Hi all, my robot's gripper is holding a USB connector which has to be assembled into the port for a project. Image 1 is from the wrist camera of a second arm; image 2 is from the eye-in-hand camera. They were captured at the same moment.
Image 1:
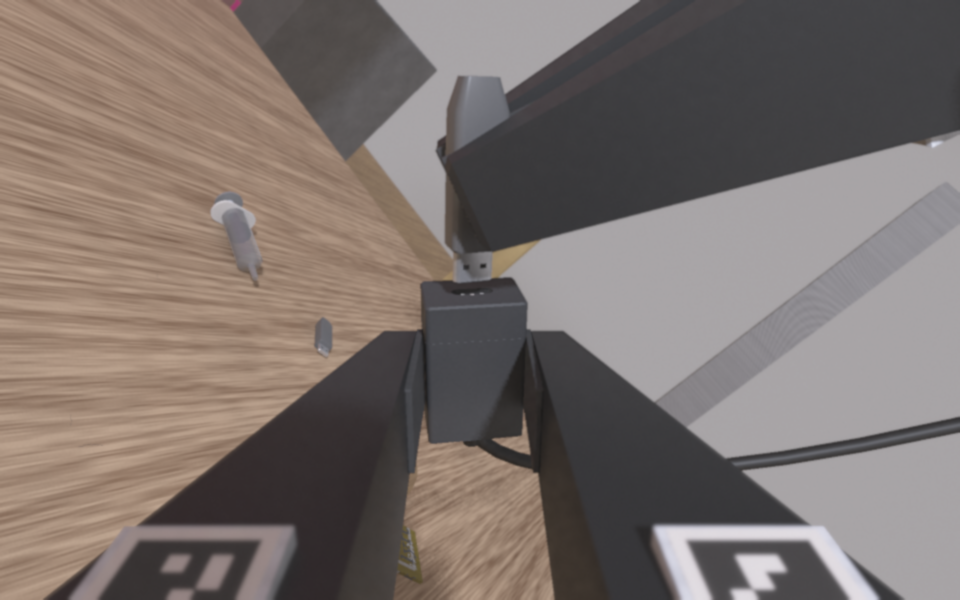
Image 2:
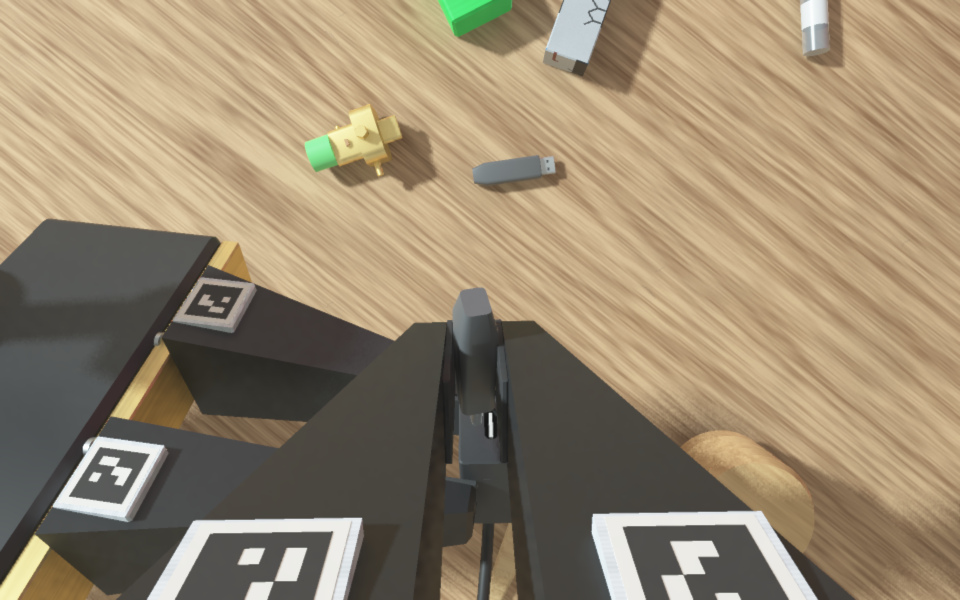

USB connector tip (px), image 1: (472, 280)
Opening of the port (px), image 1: (472, 291)
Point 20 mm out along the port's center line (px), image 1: (472, 199)
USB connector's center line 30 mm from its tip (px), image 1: (477, 129)
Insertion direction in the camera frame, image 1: [0.00, 0.92, 0.38]
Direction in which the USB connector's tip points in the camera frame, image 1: [-0.03, 0.93, 0.36]
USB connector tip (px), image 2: (474, 411)
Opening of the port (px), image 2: (490, 422)
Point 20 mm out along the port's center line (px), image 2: (491, 373)
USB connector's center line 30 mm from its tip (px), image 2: (475, 332)
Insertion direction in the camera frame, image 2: [0.01, 0.70, 0.72]
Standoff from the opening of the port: 4 mm
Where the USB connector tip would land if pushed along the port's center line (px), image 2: (474, 421)
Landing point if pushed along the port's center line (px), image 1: (472, 298)

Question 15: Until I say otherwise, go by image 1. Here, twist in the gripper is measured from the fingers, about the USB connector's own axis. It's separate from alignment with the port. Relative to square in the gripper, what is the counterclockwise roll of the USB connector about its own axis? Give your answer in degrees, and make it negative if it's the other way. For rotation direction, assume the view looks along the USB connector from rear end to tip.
11.5

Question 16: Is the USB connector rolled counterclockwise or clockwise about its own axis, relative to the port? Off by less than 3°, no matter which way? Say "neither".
Counterclockwise

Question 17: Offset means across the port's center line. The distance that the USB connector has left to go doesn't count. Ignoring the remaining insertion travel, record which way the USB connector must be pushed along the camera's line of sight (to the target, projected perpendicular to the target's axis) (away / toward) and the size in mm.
Away, 4 mm

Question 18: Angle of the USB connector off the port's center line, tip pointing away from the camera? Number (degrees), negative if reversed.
-1.3

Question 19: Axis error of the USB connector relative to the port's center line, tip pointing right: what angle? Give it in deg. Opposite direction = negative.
-1.6

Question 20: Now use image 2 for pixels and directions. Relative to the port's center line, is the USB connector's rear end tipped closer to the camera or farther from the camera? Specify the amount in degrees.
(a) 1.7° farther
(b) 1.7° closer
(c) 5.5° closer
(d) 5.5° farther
b

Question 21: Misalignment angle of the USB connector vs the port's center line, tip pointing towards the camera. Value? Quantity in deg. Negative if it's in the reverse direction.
-1.7
